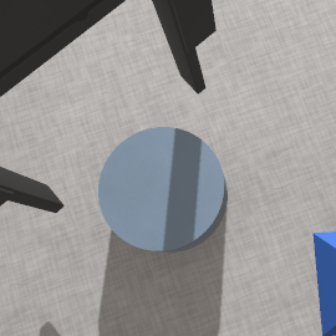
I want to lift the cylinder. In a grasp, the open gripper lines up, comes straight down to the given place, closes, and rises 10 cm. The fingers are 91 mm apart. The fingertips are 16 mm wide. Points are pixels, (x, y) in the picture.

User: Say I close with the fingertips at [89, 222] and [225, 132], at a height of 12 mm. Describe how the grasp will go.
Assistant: It's held firmly, and lifts cleanly.
